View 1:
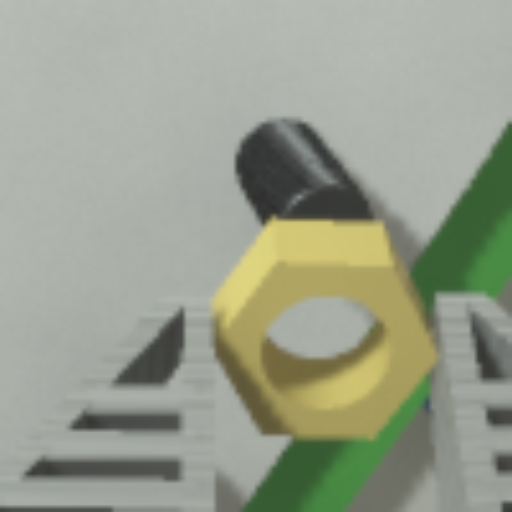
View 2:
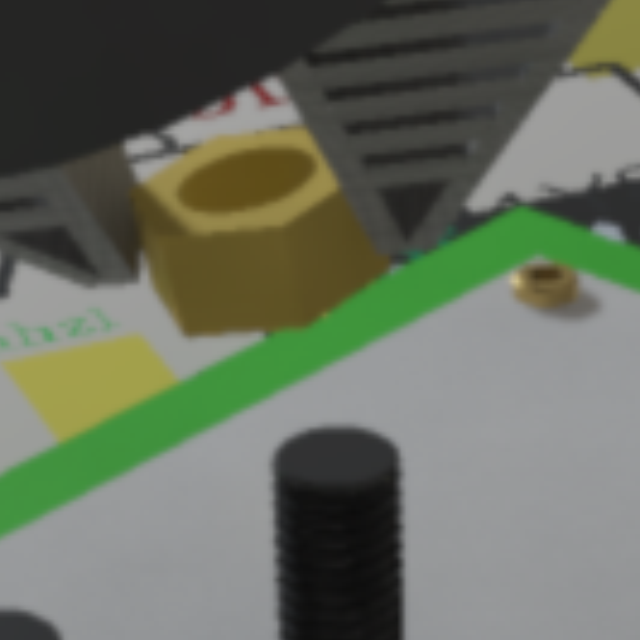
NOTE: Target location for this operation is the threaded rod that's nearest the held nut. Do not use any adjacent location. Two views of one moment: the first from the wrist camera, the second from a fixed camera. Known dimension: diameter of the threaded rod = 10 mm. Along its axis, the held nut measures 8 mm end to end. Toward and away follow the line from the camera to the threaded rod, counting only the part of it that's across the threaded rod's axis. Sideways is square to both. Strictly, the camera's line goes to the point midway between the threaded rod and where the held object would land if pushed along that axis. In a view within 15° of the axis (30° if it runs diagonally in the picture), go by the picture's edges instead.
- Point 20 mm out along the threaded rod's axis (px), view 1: [387, 326]
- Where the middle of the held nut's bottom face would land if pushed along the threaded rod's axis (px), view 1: [281, 239]
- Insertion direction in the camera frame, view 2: [0.06, 0.89, 0.45]
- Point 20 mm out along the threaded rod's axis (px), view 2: [329, 213]
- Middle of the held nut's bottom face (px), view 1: [319, 305]
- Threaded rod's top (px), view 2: [336, 454]

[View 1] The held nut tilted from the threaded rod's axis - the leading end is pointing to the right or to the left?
Right

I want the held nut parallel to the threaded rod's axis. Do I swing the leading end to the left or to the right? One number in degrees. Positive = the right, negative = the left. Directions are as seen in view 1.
-10
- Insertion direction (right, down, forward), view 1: [-0.18, -0.25, 0.95]
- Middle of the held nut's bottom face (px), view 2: [271, 282]
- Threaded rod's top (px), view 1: [326, 233]
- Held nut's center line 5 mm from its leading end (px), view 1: [323, 332]
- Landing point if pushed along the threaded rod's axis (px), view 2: [278, 452]
